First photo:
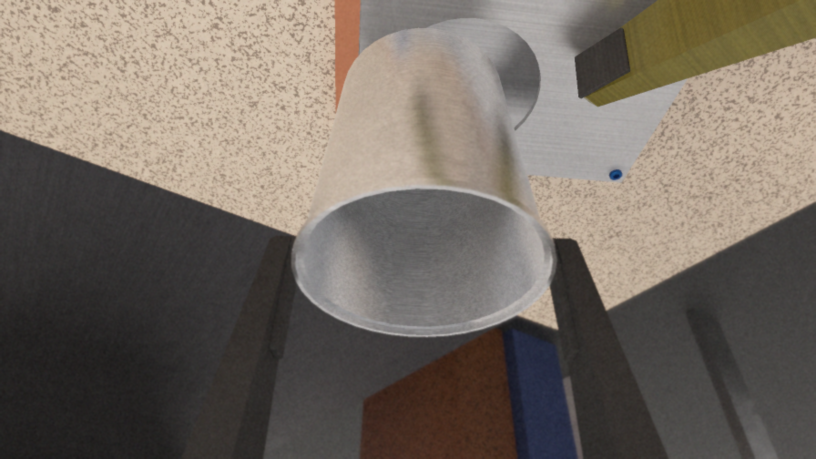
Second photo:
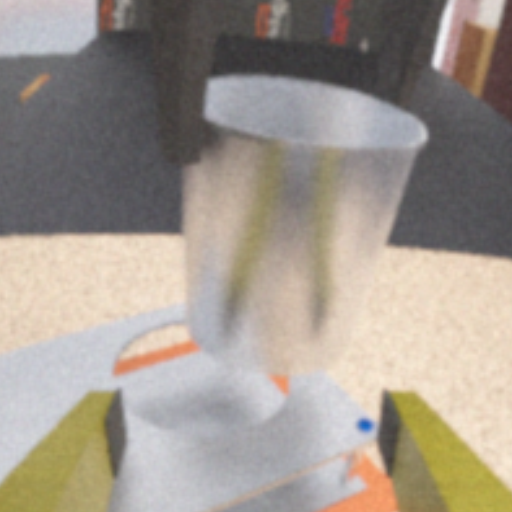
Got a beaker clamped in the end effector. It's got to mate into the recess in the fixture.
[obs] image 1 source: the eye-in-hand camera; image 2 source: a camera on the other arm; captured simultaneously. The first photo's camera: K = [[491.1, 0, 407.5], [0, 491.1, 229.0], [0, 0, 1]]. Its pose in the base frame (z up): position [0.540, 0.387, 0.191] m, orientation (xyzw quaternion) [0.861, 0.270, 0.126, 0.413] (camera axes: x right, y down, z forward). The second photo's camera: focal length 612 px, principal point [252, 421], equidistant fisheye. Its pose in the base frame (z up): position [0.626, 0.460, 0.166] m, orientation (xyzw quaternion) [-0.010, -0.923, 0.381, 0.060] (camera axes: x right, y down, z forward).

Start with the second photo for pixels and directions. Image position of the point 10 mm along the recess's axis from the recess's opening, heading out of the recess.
[202, 347]

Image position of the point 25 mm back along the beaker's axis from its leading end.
[280, 251]

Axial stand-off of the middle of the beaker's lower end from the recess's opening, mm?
22.9 mm

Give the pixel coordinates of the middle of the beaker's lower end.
[268, 321]

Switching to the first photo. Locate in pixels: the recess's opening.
[460, 93]

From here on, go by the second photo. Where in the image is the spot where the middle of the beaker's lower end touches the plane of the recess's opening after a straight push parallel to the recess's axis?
[260, 376]

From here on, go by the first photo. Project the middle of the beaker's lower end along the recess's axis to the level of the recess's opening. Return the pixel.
[421, 63]

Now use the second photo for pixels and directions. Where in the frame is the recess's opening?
[201, 371]

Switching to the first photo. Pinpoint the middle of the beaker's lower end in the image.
[422, 102]

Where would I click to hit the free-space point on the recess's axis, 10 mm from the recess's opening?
[462, 109]

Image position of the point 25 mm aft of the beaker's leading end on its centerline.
[422, 153]

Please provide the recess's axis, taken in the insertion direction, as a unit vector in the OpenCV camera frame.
[0.01, -0.78, 0.63]

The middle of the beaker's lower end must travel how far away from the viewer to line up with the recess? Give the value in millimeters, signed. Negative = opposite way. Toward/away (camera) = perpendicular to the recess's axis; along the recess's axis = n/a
14.2

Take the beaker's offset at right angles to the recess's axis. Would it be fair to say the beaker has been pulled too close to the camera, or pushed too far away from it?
pulled

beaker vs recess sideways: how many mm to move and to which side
13.8 mm, right

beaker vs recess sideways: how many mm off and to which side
13.8 mm, left
